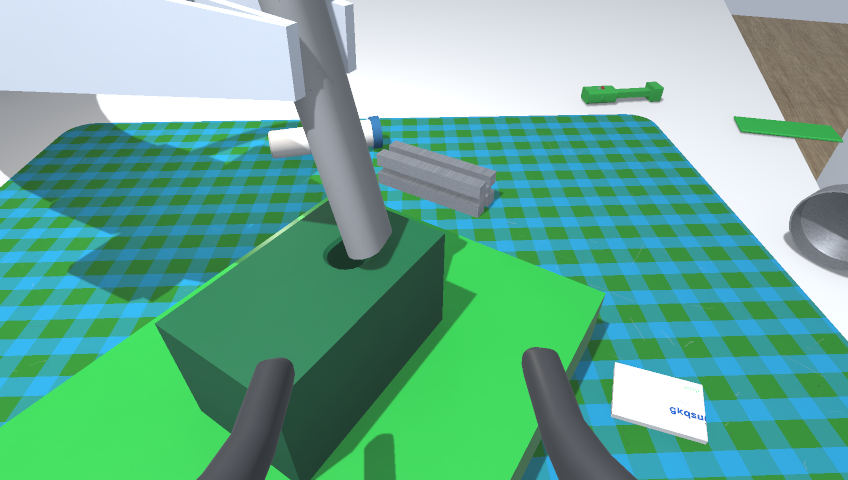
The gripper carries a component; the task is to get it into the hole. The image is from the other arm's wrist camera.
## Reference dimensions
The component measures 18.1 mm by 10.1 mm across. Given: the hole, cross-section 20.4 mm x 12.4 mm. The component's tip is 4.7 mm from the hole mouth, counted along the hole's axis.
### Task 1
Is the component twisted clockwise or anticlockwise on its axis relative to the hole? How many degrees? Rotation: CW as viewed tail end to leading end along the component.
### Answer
anticlockwise, 16°

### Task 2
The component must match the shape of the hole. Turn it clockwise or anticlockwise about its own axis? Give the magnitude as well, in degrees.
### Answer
clockwise, 16°

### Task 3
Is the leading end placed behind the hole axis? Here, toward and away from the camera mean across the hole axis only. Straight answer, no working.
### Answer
no

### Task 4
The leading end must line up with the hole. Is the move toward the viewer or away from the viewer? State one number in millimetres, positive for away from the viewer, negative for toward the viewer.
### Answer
4.5

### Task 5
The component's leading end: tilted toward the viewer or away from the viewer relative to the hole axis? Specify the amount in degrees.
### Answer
toward, 11°

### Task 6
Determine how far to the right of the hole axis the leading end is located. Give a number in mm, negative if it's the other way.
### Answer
4.4

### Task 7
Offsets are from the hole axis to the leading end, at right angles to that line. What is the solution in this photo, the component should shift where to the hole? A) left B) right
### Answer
A

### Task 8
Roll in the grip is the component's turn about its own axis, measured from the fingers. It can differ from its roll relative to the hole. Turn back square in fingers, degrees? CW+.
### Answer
+9°

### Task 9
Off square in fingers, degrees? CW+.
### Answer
-9°

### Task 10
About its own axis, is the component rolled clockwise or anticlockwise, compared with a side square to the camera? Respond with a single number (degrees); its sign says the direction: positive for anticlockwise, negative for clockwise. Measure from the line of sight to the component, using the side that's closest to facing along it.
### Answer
-32

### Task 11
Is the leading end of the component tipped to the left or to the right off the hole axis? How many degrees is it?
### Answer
right, 11°

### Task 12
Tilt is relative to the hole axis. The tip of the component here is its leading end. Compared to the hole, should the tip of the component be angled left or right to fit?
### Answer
Left.

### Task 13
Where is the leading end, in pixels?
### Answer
[370, 242]

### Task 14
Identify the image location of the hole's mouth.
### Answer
[355, 245]

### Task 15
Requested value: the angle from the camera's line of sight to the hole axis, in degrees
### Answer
50°

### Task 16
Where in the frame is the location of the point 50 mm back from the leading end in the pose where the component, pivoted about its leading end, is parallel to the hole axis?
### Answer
[354, 71]

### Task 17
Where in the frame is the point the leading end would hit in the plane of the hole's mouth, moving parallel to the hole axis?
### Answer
[371, 254]
